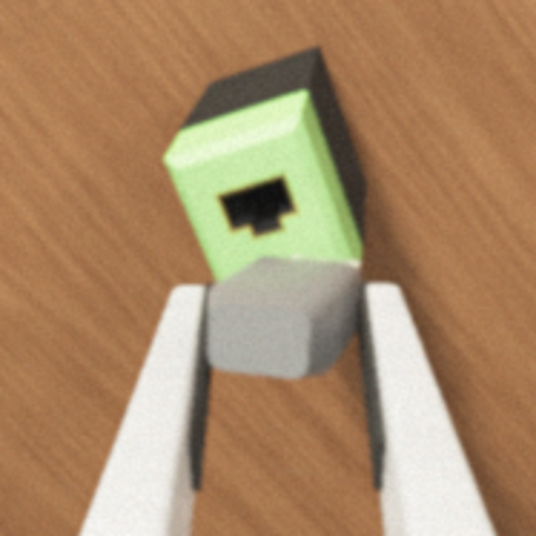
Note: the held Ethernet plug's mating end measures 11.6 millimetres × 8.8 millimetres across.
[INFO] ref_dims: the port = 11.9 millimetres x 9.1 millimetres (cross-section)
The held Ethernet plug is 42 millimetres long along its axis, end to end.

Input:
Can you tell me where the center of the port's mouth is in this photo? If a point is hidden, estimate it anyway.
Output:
(257, 203)

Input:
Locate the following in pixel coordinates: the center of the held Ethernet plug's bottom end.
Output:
(325, 277)

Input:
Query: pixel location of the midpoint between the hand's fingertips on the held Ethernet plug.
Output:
(286, 304)

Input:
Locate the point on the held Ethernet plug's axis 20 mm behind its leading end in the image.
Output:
(297, 302)

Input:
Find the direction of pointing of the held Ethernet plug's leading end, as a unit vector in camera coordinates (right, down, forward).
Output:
[0.24, -0.18, 0.95]

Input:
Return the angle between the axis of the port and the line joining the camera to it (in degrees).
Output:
23

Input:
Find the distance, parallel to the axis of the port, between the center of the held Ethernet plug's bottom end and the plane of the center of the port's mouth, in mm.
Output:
2.8 mm

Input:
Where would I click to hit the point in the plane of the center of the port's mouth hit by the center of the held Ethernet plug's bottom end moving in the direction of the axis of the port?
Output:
(326, 270)

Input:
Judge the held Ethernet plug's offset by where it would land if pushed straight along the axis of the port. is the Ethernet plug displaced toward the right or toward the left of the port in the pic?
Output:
toward the right

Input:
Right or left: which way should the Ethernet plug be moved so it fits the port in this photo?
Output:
left

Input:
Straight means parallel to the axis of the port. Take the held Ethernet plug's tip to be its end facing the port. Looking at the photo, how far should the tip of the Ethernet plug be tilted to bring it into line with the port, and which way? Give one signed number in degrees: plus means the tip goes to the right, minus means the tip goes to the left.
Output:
-12°

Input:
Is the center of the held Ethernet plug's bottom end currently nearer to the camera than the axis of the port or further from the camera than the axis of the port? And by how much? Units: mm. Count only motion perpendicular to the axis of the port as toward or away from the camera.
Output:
9.5 mm further

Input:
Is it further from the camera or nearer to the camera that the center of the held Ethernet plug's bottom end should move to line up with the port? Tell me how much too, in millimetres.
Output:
9.5 mm nearer

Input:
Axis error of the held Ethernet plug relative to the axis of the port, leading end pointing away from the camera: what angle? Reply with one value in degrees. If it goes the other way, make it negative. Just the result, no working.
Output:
13

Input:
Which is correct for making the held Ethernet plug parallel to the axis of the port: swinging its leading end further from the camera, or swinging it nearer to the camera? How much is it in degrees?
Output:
13 degrees nearer

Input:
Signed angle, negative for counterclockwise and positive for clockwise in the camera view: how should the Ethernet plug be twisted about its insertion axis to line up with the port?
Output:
-20°

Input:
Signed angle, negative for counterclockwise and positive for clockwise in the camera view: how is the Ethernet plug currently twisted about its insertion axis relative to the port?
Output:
20°
